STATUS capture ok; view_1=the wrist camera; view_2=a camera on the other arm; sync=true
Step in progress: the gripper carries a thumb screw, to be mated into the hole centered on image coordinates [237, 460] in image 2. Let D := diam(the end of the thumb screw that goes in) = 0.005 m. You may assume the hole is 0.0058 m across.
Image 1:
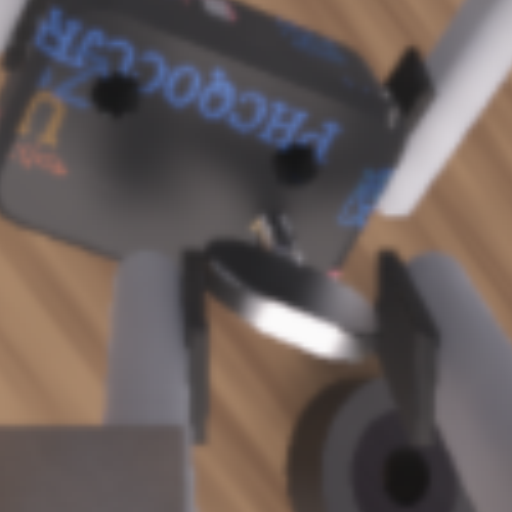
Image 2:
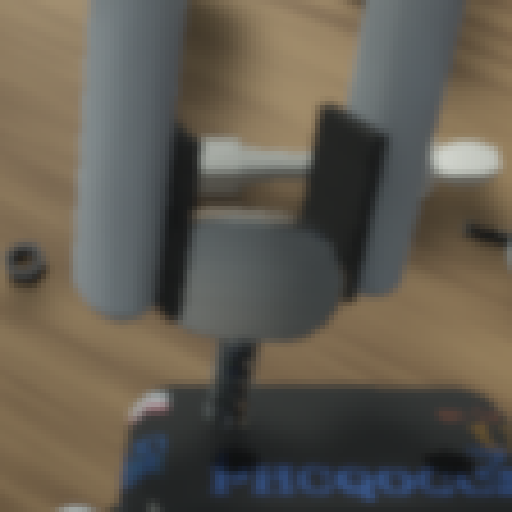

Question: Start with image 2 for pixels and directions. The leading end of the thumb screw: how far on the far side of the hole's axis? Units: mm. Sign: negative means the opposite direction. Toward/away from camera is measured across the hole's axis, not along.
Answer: 8.9
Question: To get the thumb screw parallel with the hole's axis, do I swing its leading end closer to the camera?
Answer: yes
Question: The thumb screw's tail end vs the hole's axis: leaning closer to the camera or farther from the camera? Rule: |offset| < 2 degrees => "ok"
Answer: closer
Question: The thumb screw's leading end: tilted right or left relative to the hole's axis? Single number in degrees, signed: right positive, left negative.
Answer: -6
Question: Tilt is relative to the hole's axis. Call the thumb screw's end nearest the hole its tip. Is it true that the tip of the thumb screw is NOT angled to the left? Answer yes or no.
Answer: no
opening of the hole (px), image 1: (295, 164)
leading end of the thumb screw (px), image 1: (271, 229)
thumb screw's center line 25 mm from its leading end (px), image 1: (296, 321)
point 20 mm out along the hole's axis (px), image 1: (329, 248)
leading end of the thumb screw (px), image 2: (227, 418)
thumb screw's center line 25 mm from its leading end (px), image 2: (255, 226)
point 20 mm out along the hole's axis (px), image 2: (242, 293)
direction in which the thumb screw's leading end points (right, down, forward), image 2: [-0.11, 0.88, 0.47]
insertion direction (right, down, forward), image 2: [-0.01, 0.92, 0.39]
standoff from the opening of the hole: 0.5 mm
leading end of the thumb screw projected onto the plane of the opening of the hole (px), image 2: (226, 422)
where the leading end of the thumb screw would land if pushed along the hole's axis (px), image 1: (270, 227)
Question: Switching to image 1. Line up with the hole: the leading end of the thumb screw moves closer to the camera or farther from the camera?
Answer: closer
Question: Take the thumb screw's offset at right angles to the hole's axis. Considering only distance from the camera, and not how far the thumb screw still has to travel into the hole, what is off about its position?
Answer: It is too far from the camera
